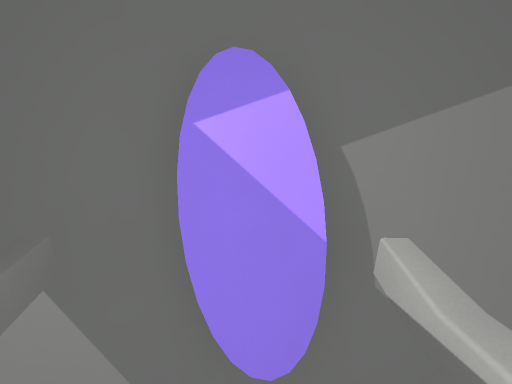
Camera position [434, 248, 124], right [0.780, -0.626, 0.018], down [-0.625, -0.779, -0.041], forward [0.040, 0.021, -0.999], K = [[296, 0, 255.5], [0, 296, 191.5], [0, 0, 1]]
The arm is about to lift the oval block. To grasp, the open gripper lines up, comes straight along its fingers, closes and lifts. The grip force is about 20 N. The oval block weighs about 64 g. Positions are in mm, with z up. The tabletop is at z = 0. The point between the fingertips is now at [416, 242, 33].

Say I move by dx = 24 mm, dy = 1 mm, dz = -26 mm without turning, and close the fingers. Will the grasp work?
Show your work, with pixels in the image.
Open fingertips: [146, 201] and [393, 203]
Their height above the table: 8 mm
Way in: clear.
The fingers overlap it by 10 mm from their tips.
Width at the pads: 53 mm
Once gripped, the pads press on it head-on.
Weight: about 64 g
Center of mass: [251, 209]
The pads can hold that.
Answer: Yes
